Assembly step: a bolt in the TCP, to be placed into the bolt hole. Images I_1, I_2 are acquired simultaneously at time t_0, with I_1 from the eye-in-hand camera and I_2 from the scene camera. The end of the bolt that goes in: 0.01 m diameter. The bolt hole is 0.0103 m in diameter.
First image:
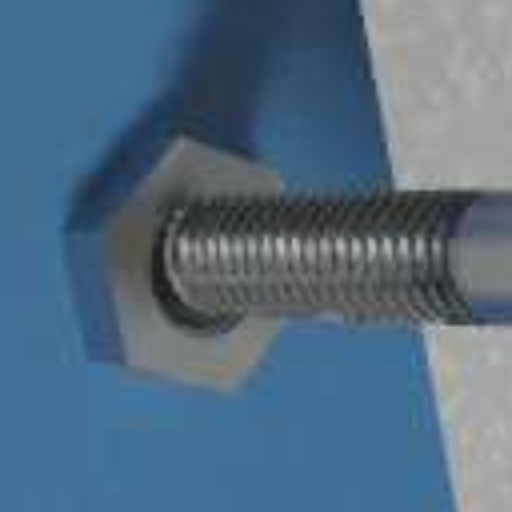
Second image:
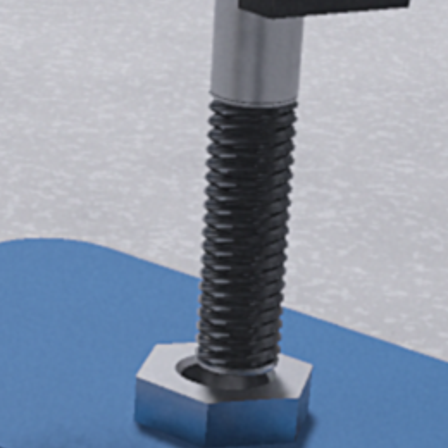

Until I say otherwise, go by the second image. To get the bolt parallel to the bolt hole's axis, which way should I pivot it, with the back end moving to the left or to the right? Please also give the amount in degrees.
Right, 1 degree

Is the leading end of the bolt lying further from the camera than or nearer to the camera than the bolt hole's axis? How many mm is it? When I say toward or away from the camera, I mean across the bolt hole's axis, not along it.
Nearer, 0.4 mm

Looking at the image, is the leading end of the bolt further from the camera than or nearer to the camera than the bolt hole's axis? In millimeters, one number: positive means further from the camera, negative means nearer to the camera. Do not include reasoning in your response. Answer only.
-0.4

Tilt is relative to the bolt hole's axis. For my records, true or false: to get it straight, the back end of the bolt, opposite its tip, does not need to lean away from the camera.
False

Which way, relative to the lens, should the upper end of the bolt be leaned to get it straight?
Away from the lens
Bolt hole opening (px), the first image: (206, 266)
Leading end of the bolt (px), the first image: (210, 254)
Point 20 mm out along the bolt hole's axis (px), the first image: (374, 275)
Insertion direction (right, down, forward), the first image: [-0.66, 0.00, 0.75]
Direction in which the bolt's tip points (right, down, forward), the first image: [-0.69, 0.02, 0.72]
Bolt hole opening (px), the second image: (225, 370)
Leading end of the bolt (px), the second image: (237, 360)
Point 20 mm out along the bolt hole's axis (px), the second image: (238, 202)
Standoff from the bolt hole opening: 1.4 mm
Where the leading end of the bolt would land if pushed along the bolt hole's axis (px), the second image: (236, 372)
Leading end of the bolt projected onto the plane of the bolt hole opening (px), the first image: (199, 253)

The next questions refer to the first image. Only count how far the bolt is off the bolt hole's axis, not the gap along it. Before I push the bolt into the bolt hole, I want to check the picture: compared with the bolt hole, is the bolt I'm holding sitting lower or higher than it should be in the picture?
higher
